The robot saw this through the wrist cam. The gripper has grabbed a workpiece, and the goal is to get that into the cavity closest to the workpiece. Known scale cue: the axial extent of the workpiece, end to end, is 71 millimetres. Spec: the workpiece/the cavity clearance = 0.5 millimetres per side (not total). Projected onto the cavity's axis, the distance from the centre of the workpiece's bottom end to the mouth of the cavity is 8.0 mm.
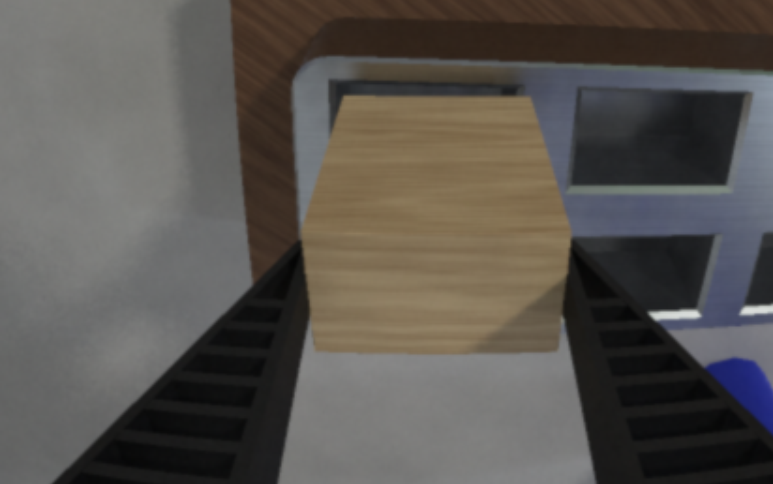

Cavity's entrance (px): x=425, y=138
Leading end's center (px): x=436, y=146
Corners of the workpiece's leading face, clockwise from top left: x=343, y=95, x=530, y=95, x=524, y=192, x=348, y=192
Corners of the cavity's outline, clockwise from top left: x=335, y=85, x=518, y=90, x=510, y=187, x=337, y=183
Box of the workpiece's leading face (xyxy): [343, 95, 530, 192]
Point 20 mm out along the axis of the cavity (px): x=424, y=169
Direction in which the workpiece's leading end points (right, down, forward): [-0.01, -0.35, 0.94]
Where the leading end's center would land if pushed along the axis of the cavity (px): x=436, y=134

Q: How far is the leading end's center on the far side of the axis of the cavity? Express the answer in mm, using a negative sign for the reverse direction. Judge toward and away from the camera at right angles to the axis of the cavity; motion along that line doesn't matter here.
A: -1.3
